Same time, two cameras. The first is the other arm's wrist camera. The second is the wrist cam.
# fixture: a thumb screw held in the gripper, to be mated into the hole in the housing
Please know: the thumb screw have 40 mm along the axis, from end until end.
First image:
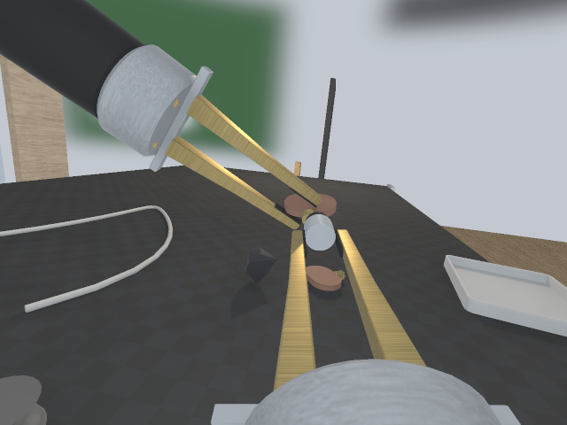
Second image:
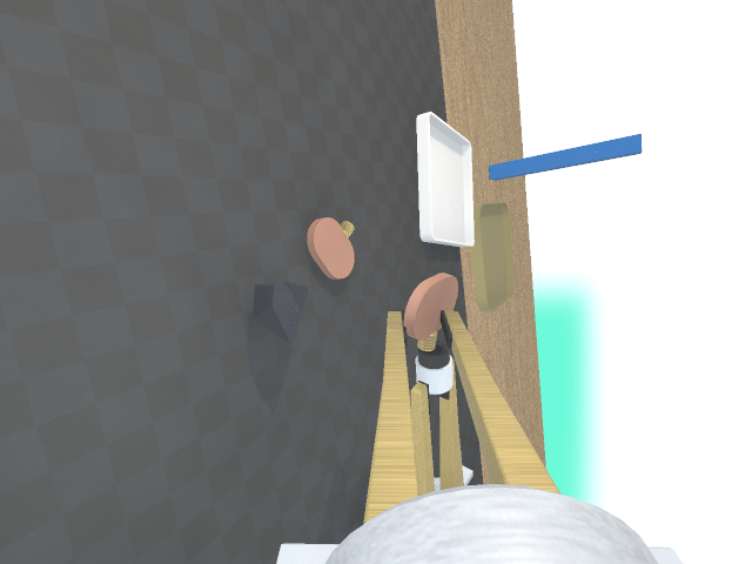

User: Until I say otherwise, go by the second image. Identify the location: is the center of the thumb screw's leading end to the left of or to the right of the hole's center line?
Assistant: left

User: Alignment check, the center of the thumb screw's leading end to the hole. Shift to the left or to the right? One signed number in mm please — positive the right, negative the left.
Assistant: 3.9

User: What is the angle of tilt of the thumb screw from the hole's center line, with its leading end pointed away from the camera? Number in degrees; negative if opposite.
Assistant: -2

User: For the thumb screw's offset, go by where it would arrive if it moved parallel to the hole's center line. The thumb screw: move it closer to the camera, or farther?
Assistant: Farther

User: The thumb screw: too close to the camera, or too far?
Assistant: Too close

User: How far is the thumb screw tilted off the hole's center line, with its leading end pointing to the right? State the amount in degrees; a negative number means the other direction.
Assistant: -10

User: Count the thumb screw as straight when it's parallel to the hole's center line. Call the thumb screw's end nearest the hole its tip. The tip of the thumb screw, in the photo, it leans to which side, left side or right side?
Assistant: left
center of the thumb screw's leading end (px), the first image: [308, 220]
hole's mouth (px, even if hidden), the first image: [317, 222]
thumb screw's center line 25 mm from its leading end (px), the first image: [310, 204]
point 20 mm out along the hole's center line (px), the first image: [314, 211]
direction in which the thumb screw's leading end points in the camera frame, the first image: [-0.13, 0.52, -0.84]
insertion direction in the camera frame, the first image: [-0.02, 0.40, -0.92]
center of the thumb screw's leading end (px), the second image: [426, 346]
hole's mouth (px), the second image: [433, 347]
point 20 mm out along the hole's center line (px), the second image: [432, 315]
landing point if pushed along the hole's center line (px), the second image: [426, 352]
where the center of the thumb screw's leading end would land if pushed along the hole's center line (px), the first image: [308, 223]
